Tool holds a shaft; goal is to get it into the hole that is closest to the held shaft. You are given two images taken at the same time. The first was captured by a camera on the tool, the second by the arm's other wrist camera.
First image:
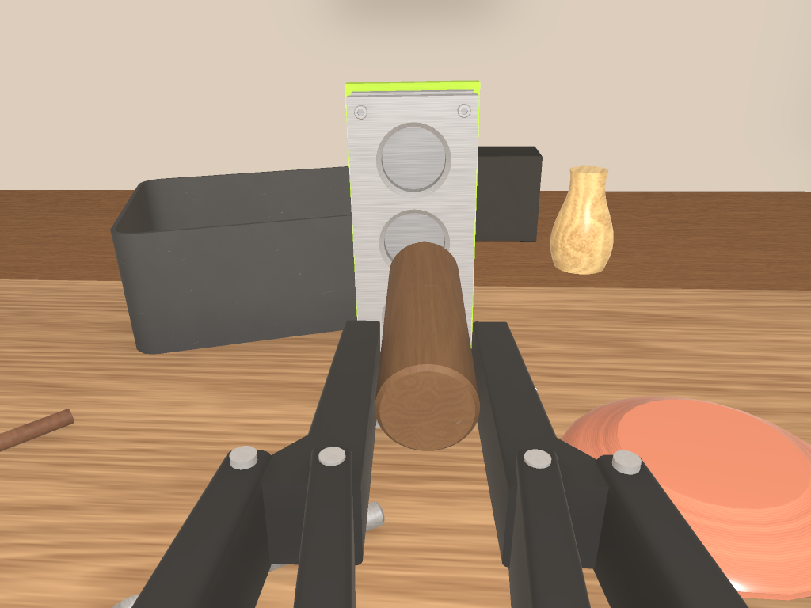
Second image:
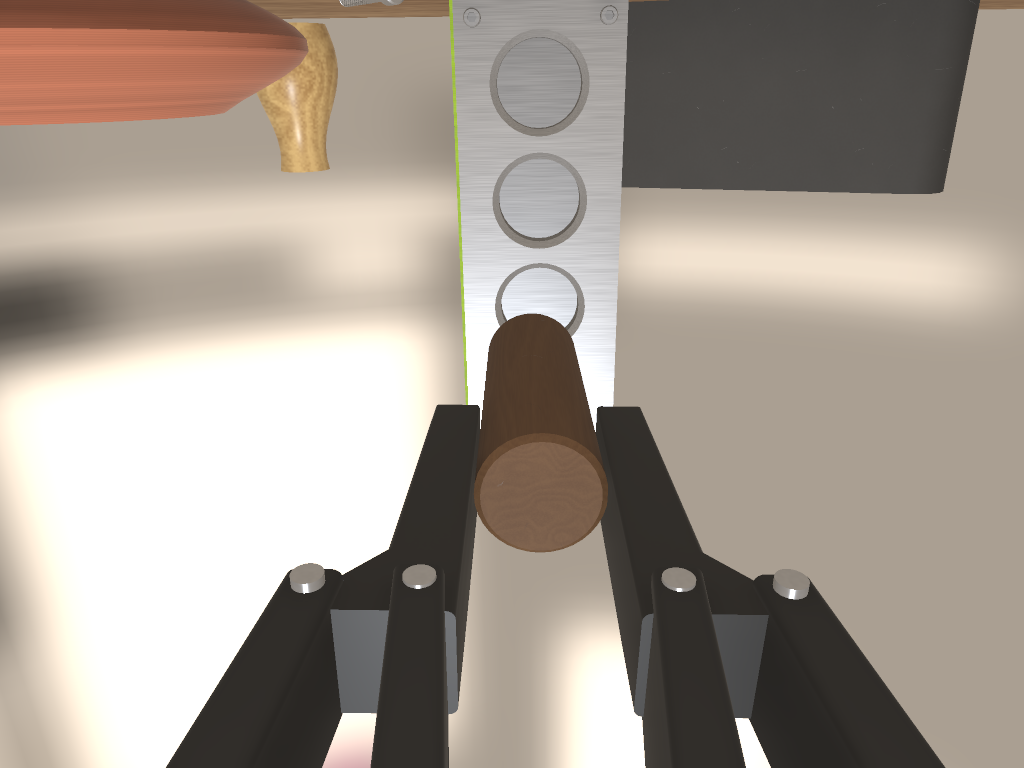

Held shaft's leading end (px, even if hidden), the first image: (423, 273)
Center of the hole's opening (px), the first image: (414, 244)
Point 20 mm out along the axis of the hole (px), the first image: (414, 260)
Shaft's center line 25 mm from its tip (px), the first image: (424, 303)
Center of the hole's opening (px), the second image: (539, 307)
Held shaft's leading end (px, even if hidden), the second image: (531, 354)
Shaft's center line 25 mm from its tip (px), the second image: (533, 385)
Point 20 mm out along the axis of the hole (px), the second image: (541, 325)
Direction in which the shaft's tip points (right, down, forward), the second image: [0.00, -0.35, 0.94]
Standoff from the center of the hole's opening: 40 mm
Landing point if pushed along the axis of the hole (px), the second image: (529, 313)
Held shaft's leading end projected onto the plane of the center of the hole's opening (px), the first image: (422, 239)
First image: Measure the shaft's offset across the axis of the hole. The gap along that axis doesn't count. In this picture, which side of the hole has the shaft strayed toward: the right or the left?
It has strayed toward the right.
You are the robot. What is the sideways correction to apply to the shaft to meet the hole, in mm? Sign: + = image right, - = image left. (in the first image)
-3 mm
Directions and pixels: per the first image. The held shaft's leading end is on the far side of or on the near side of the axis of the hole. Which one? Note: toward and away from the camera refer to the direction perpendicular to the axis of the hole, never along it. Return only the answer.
Near side
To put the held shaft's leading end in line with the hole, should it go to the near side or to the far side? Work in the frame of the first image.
Far side
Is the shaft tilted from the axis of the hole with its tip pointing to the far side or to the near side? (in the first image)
Near side
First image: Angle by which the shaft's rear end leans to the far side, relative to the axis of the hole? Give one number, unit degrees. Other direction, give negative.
+1.7
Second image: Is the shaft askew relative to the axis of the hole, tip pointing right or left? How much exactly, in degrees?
0.4 degrees left
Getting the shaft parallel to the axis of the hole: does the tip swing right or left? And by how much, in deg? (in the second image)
0.4 degrees right
